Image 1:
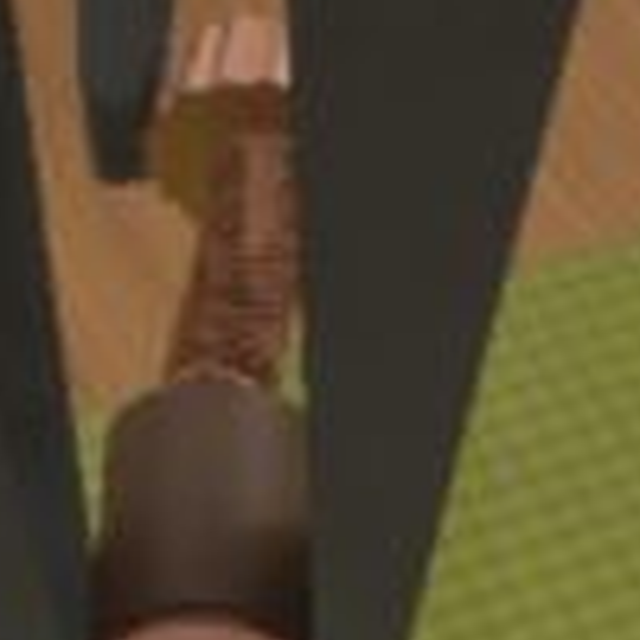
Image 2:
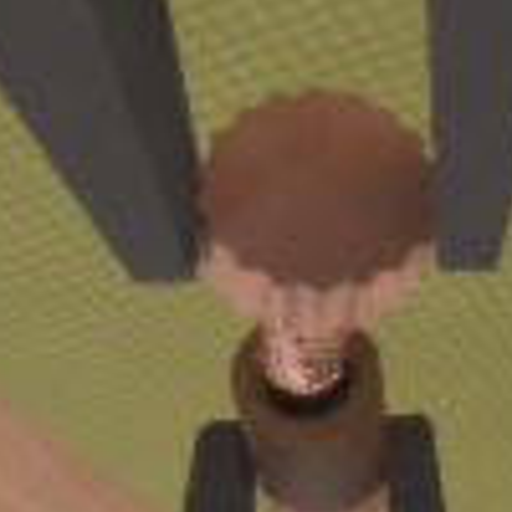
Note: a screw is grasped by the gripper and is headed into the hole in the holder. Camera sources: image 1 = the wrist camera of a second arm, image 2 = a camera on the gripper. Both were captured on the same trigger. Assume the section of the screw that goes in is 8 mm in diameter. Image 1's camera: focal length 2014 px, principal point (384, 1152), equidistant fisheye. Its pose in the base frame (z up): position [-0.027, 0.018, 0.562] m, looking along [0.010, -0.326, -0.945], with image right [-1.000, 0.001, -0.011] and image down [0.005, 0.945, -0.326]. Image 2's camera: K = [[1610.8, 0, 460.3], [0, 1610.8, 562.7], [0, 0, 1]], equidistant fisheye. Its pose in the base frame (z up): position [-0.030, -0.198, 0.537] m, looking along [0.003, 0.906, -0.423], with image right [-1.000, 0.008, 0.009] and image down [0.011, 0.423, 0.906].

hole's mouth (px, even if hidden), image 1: (213, 444)
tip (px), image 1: (214, 407)
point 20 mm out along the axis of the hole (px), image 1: (225, 223)
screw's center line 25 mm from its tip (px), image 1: (275, 141)
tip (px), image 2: (301, 356)
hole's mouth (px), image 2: (305, 373)
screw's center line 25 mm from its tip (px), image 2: (316, 214)
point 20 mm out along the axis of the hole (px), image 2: (283, 262)
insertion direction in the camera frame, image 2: [0.01, 0.36, 0.93]
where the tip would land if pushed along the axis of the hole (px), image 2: (305, 372)
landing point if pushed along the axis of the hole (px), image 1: (213, 445)
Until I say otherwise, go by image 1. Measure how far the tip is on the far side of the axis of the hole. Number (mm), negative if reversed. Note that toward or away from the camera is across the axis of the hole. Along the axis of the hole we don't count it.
0
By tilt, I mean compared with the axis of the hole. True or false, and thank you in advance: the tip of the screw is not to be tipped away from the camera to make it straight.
True
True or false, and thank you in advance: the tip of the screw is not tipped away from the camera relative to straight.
False
